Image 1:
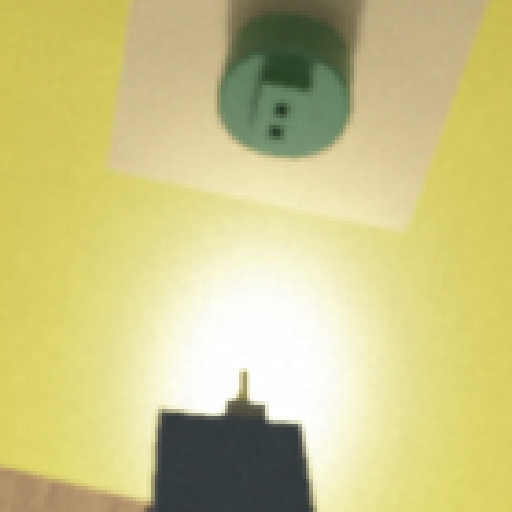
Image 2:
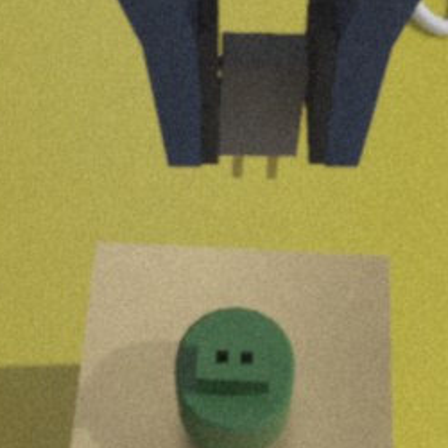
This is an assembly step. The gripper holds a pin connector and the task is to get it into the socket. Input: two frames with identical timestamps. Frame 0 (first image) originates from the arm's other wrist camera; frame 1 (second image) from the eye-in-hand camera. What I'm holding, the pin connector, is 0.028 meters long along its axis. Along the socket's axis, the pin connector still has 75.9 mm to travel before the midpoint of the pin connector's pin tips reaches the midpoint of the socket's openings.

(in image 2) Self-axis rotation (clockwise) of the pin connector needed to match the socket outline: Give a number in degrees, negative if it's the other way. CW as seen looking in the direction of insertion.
3
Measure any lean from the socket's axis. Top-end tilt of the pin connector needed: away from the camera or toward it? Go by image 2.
The top end needs tilting 5° toward the camera.
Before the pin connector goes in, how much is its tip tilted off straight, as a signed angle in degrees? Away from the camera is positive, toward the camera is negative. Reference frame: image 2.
-5°
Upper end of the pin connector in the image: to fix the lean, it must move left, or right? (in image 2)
left
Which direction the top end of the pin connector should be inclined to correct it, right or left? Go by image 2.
It should be inclined to the left.
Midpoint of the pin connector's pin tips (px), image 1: (241, 383)
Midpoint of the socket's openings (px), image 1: (278, 121)
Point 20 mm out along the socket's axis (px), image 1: (272, 171)
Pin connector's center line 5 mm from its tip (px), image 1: (241, 408)
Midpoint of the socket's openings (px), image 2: (233, 356)
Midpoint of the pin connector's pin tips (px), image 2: (254, 174)
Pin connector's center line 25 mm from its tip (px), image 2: (263, 64)
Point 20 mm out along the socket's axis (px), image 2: (233, 319)
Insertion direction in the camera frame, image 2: [0.00, 0.51, 0.86]
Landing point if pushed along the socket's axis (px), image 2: (248, 358)
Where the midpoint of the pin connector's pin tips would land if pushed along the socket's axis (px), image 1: (274, 133)
